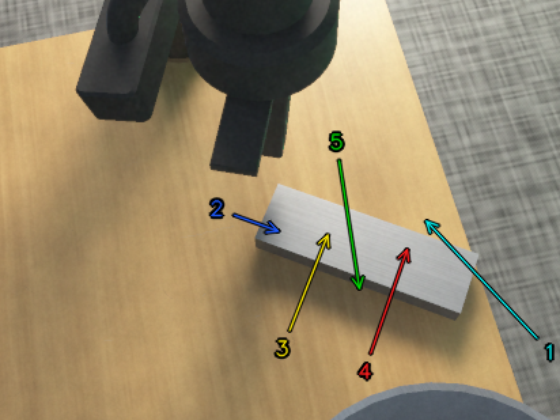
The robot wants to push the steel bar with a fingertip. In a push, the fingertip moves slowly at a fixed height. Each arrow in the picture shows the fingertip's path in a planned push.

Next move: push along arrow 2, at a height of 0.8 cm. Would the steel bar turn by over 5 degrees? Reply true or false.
false
